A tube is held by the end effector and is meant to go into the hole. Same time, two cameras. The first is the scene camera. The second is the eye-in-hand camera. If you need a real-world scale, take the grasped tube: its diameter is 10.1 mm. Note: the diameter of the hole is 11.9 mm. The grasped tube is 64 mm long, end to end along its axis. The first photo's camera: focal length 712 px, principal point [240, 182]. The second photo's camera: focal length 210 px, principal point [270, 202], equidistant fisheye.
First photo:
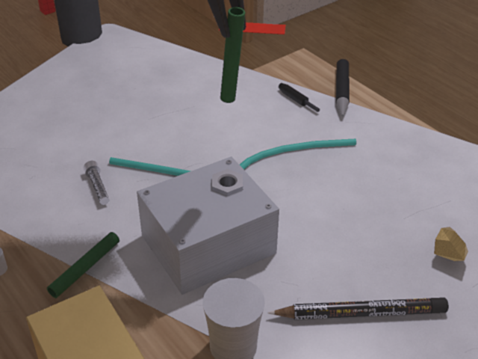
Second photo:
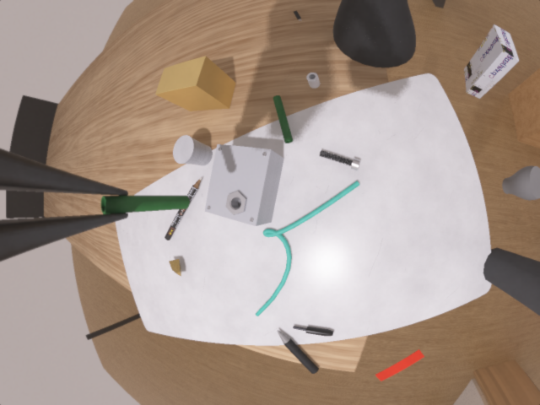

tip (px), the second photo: [185, 202]
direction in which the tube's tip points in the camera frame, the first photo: [-0.09, 0.71, 0.70]

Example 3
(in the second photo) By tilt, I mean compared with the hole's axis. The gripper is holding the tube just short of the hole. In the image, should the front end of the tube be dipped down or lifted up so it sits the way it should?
down

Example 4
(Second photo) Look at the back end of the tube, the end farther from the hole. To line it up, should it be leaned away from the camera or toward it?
Toward it

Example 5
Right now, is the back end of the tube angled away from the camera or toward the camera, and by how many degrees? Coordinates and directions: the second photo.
Away from the camera, 5.5 degrees
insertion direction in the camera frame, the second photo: [0.36, 0.00, 0.93]

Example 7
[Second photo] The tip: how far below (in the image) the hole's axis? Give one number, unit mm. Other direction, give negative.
-0.8
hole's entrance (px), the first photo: [227, 180]
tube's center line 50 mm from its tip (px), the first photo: [234, 31]
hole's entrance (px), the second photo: [235, 203]
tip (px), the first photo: [227, 98]

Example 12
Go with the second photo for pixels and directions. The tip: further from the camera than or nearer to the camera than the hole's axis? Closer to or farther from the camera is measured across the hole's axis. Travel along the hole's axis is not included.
further
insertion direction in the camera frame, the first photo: [-0.01, 0.75, 0.66]
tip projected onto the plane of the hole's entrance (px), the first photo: [227, 181]
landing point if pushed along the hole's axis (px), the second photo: [234, 202]
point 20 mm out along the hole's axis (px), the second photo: [224, 203]
